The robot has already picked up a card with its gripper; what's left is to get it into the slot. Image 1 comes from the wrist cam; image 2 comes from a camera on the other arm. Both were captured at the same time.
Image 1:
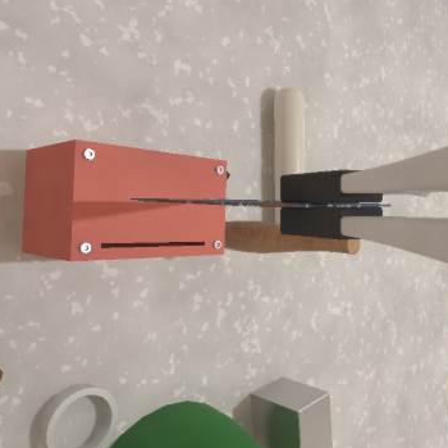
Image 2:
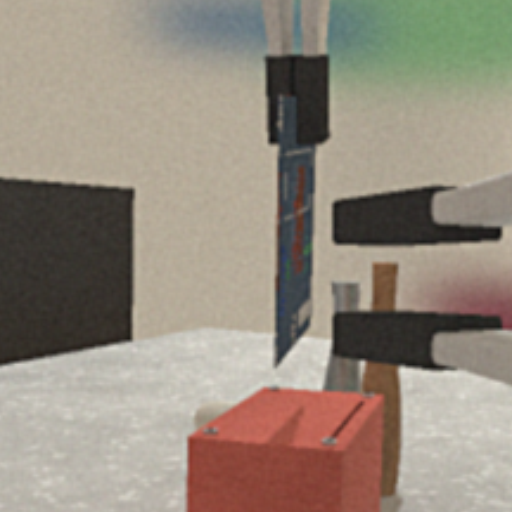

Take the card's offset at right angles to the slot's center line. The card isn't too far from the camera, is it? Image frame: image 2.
Yes, it is.
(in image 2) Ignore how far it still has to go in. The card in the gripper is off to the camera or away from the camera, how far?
Away from the camera, 4.7 mm.
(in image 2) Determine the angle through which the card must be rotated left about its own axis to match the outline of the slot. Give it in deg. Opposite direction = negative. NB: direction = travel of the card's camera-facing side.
2
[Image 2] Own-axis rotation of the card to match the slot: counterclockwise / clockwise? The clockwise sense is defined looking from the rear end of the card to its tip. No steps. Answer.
clockwise
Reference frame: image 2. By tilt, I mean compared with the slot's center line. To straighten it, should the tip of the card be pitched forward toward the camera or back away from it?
The tip should be pitched forward toward the camera.
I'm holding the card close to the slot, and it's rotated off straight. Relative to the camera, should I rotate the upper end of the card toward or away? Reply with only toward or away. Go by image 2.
away
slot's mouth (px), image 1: [157, 244]
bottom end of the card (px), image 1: [190, 199]
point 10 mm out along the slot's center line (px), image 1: [169, 245]
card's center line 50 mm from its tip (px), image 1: [260, 202]
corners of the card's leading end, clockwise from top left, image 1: [133, 198], [239, 199], [239, 201], [133, 200]
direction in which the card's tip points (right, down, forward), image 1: [-0.64, -0.03, 0.77]
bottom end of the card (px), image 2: [294, 345]
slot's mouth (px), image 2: [349, 417]
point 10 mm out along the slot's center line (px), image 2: [349, 389]
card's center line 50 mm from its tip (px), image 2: [297, 205]
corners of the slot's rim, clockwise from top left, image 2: [360, 401], [365, 401], [335, 438], [329, 437]
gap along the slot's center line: 0.0246 m
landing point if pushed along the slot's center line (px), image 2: [292, 413]
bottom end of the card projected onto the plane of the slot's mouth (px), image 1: [159, 200]
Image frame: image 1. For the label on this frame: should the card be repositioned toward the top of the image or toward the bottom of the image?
Bottom
